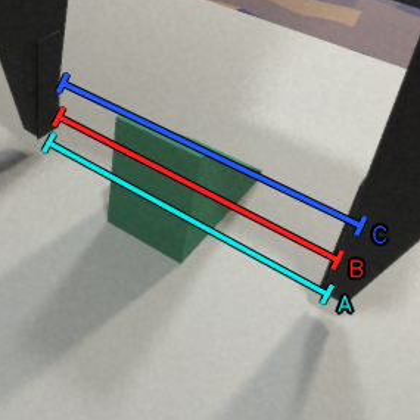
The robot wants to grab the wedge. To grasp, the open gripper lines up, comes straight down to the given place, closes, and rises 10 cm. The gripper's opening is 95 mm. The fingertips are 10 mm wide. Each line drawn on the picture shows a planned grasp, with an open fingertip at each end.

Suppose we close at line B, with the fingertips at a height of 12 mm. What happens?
It's held firmly, and lifts cleanly.
